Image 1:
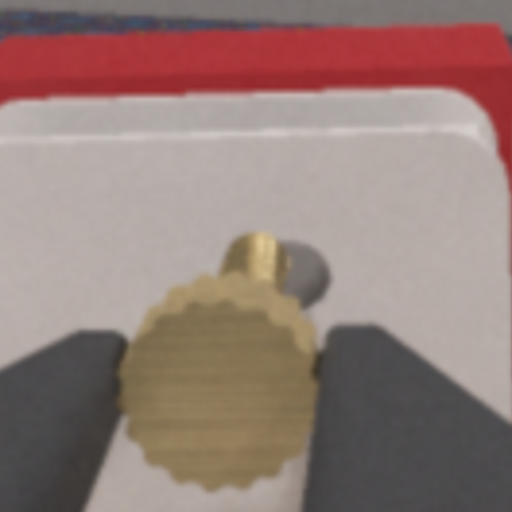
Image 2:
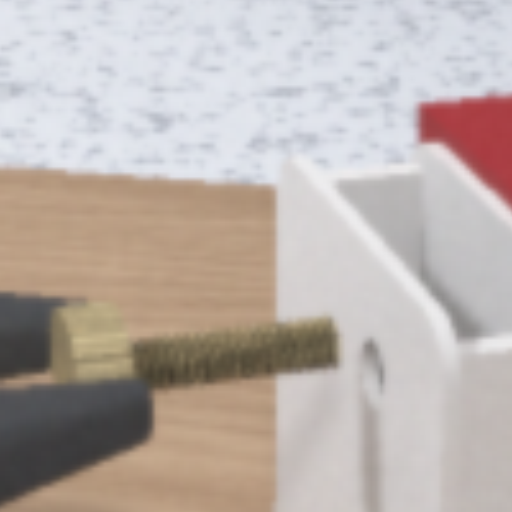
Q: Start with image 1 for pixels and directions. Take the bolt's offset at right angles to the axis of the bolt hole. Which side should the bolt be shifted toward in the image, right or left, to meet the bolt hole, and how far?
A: Right, 3.4 mm
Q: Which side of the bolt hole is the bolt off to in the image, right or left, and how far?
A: Left, 3.4 mm
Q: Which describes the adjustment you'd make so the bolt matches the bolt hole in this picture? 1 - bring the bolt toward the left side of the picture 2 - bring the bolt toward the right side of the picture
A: 2
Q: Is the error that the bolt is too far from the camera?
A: No
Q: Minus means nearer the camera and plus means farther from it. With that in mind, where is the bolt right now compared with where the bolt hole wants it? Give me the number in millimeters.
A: -2.2 mm
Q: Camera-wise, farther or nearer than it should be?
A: Nearer
